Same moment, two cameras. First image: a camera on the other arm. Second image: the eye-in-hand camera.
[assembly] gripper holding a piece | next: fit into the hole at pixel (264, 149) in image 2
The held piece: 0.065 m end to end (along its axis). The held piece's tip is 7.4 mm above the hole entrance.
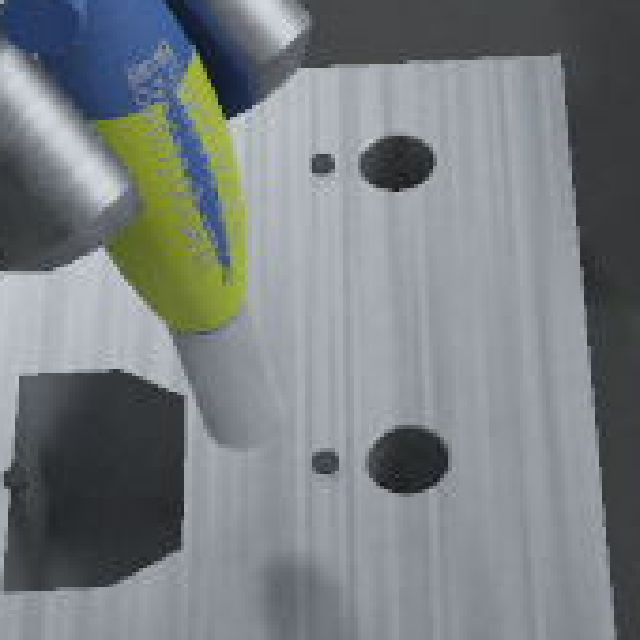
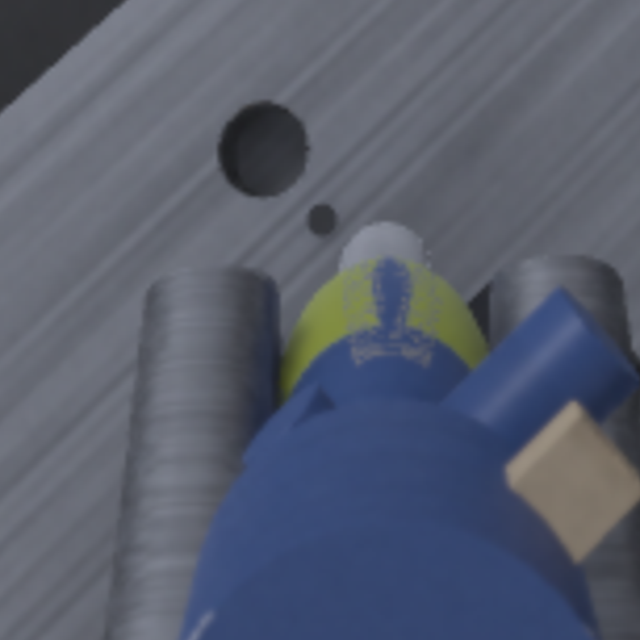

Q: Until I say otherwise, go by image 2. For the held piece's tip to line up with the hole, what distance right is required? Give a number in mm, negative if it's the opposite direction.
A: -9
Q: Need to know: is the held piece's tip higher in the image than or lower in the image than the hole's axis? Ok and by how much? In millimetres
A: 7 mm lower
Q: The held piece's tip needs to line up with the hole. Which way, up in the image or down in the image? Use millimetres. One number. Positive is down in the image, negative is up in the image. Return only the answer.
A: -7
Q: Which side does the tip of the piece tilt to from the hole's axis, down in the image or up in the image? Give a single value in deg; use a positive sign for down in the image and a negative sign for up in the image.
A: -10.9
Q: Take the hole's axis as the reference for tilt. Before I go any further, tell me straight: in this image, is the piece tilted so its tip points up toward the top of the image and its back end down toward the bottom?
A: Yes
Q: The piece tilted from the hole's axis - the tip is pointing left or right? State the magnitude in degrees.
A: 2.0° left
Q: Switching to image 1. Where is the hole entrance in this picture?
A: [407, 459]
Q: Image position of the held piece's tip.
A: [246, 420]
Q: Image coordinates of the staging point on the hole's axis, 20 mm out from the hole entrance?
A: [394, 284]
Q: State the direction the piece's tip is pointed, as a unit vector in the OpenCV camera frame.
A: [0.20, 0.74, 0.64]
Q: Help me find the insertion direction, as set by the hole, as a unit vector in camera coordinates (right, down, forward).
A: [0.03, 0.69, 0.73]
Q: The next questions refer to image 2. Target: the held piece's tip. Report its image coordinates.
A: [384, 269]
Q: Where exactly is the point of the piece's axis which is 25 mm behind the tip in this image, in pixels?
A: [386, 385]
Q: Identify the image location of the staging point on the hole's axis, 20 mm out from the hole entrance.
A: [233, 139]
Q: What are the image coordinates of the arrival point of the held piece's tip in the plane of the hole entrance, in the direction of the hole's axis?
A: [388, 267]
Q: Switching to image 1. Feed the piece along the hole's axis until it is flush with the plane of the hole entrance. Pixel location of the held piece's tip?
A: [255, 482]
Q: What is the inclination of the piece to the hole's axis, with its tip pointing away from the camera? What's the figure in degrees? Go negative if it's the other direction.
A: -6.7
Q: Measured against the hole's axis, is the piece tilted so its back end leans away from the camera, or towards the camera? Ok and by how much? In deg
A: 6.7° away
